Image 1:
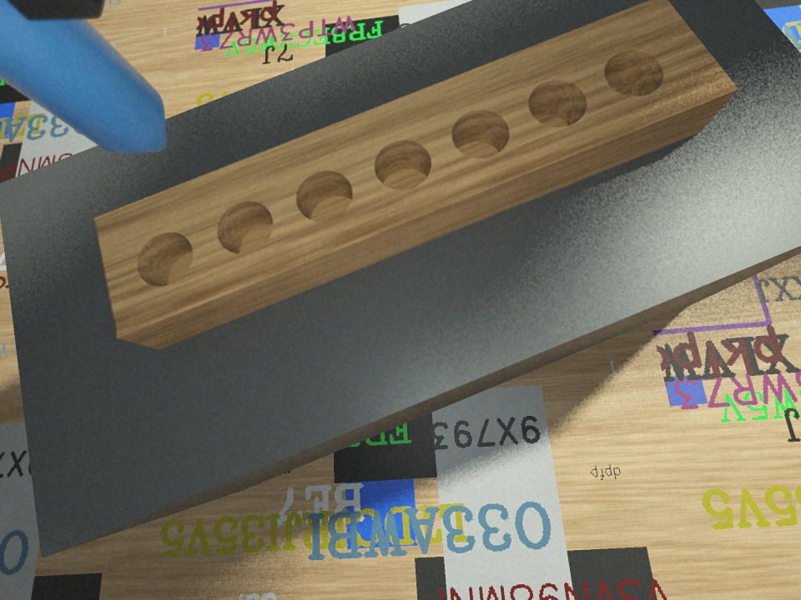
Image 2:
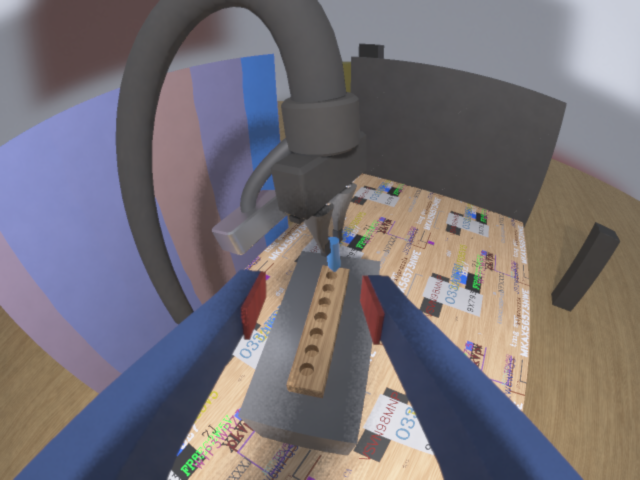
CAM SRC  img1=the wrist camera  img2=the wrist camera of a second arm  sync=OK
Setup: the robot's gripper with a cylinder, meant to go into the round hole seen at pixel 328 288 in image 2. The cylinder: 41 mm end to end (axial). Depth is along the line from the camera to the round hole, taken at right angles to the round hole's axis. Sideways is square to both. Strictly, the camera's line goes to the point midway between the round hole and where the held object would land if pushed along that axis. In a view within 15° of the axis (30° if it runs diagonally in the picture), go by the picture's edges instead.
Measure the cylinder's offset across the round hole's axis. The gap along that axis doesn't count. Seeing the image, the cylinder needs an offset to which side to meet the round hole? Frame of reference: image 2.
The left
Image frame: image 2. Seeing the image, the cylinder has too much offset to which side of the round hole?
The right
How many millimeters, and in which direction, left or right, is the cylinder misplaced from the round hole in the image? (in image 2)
7.0 mm, right
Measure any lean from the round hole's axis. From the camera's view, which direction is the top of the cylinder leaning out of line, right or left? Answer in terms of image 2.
Left
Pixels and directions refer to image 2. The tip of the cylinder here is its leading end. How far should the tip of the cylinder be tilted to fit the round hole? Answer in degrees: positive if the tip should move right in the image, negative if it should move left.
-4.7°
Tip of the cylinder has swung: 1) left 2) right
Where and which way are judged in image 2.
2
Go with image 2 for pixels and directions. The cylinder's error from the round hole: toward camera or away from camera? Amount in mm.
Away from camera, 2.2 mm.
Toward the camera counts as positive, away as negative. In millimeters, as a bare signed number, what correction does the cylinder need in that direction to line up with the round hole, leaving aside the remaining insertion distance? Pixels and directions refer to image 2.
2.2
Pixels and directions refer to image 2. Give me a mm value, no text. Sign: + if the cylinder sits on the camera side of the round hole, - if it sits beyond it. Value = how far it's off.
-2.2
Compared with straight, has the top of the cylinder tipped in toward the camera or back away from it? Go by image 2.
It has tipped 3.3 degrees back away from the camera.
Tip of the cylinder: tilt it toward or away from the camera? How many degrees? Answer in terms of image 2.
Away, 3.3°
